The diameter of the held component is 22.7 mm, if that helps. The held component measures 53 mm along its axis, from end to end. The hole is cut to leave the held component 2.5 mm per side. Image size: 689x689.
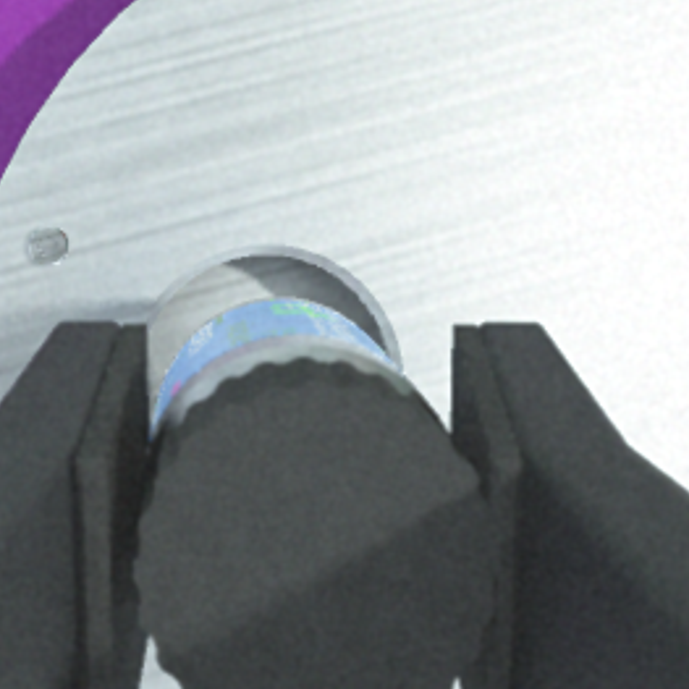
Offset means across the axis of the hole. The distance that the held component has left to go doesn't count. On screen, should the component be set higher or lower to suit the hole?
higher
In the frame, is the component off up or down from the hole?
down
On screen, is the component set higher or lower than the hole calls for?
lower
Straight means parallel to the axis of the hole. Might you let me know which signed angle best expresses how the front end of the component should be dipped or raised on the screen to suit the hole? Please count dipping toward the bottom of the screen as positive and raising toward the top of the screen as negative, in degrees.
+4°
